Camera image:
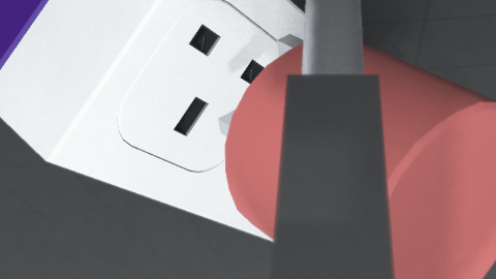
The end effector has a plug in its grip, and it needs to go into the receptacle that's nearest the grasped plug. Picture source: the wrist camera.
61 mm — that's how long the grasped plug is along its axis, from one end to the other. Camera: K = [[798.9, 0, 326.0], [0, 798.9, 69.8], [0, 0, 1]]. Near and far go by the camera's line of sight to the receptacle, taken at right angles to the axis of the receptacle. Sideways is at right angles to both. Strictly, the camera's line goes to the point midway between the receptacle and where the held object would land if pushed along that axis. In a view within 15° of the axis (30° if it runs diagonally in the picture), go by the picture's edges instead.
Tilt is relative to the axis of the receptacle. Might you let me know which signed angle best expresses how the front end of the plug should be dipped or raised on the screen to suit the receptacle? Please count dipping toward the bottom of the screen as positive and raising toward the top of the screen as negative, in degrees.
-3°
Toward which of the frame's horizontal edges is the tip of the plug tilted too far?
Toward the bottom edge
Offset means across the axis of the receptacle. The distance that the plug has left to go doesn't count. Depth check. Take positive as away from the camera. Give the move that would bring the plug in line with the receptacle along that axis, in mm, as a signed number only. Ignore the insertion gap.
-3
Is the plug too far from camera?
Yes
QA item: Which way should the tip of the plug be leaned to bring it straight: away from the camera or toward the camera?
The tip should be leaned 10° toward the camera.
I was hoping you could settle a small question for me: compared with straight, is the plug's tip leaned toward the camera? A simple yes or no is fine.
No
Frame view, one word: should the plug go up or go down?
down
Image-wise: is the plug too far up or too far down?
Too far up
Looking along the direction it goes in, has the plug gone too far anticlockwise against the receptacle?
No
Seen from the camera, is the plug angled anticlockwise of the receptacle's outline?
No
